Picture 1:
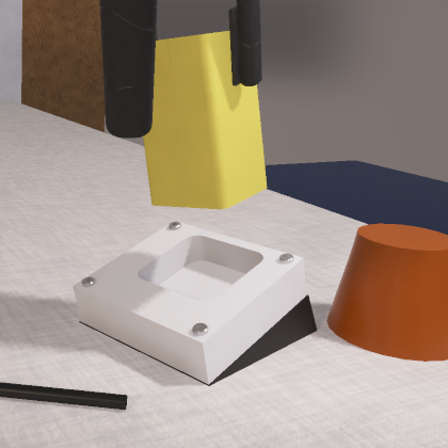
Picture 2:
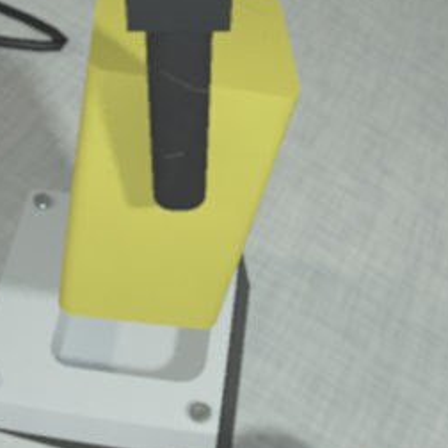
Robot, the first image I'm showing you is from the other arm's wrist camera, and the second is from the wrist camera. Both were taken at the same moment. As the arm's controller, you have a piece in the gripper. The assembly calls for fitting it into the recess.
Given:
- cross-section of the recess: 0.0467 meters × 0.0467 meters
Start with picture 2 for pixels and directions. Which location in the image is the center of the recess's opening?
(136, 307)
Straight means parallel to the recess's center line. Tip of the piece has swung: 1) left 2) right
1
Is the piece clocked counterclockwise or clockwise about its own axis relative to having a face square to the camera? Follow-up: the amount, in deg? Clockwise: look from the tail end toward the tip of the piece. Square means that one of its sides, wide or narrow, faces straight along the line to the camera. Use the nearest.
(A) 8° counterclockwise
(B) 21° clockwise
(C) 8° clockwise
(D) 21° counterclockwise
A
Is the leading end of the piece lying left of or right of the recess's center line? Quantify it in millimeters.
Right, 1.7 mm
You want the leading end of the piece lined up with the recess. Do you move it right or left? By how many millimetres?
Left, 1.7 mm
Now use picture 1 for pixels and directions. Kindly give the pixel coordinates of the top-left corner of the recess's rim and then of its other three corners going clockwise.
(131, 275), (193, 232), (269, 255), (207, 304)
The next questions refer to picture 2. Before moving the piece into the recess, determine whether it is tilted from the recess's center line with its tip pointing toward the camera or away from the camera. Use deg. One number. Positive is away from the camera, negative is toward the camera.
-5
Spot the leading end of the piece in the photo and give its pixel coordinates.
(139, 261)
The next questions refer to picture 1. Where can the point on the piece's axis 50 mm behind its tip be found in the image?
(197, 85)
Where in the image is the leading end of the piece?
(209, 195)
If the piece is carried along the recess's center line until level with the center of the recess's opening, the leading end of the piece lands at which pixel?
(219, 266)
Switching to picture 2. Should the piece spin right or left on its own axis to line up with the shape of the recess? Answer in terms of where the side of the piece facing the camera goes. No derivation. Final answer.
Left
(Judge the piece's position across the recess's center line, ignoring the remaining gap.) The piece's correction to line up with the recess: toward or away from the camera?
Away
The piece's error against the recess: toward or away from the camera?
Toward
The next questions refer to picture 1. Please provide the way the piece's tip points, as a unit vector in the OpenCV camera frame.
[0.13, 0.98, 0.16]
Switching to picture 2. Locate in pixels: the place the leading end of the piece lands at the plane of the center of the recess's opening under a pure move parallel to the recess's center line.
(144, 333)
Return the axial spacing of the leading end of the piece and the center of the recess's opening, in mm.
36.8 mm
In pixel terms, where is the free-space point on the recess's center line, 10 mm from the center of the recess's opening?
(135, 289)
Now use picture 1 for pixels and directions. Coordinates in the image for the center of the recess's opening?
(199, 265)
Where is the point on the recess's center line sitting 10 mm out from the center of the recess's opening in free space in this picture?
(197, 246)
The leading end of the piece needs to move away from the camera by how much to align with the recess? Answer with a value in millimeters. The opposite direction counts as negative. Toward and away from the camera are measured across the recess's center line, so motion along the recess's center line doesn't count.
3.1
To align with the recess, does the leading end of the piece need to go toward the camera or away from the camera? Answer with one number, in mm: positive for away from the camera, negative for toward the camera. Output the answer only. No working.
3.1
